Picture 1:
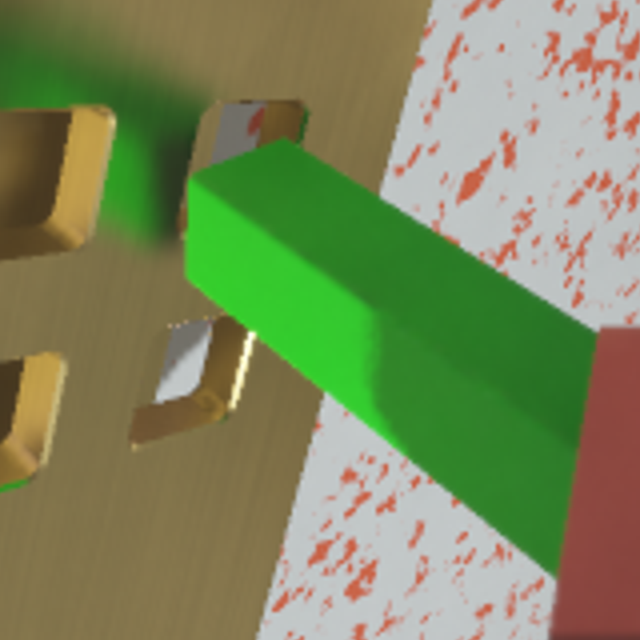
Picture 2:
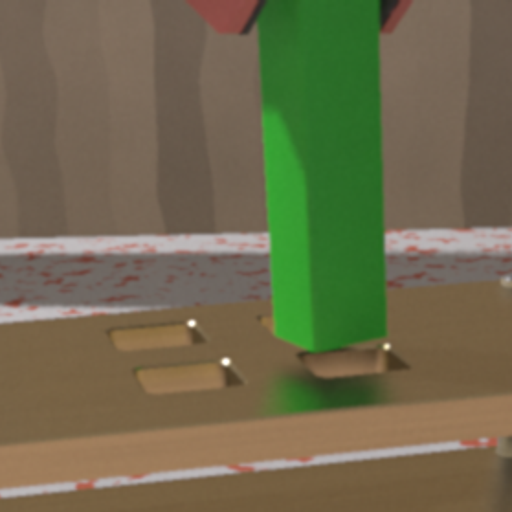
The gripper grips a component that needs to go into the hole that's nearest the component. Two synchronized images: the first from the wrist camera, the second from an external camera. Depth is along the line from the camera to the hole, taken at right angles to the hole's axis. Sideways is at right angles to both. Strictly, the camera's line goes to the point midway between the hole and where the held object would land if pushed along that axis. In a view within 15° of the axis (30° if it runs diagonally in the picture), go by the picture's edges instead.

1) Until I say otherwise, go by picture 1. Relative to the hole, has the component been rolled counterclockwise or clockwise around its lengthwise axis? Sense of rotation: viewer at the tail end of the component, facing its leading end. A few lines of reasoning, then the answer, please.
Across its leading end, its midline runs from (186, 230) to (286, 188)
Matched to the hole, that would run from (189, 215) to (283, 202)
So it's rolled about 15° counterclockwise
Answer: counterclockwise
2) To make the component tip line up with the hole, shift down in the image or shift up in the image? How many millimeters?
4.2 mm up
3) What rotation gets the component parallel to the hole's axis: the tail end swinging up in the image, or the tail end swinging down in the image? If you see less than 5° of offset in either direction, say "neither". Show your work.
Leading end at (238, 208)
30 mm back along its center line: (440, 353)
If it were straight, that would be at (442, 344)
The difference has a component of 8.8 px down in the image
At about 10.83 px/mm, that's 8.8 / 10.83 = 0.8 mm
Its tail end leans asin(0.8 / 30) = 2° that way, so its leading end points up in the image
Answer: neither
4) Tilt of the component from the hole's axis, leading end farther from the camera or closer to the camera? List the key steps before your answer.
If it were straight, the component would be seen about 49° from end-on
It's seen about 51° from end-on
Its tail end leans 51 - 49 = 2° farther from the camera, so its leading end points closer to the camera
Answer: closer
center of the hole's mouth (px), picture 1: (244, 168)
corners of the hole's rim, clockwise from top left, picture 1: (206, 106), (309, 102), (278, 223), (176, 238)
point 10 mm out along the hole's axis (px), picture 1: (303, 205)
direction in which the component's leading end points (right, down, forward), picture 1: [-0.67, -0.39, 0.64]
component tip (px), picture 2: (330, 335)
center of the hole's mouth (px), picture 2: (354, 360)
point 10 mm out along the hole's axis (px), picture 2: (354, 298)
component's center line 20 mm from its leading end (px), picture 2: (325, 211)
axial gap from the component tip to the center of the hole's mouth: 3.6 mm
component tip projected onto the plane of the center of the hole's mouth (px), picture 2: (330, 357)
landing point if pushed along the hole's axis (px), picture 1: (218, 195)
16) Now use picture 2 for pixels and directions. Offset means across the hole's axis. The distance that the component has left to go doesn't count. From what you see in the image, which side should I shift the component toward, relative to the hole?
The right
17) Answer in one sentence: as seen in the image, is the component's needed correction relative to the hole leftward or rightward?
Its needed correction is rightward.
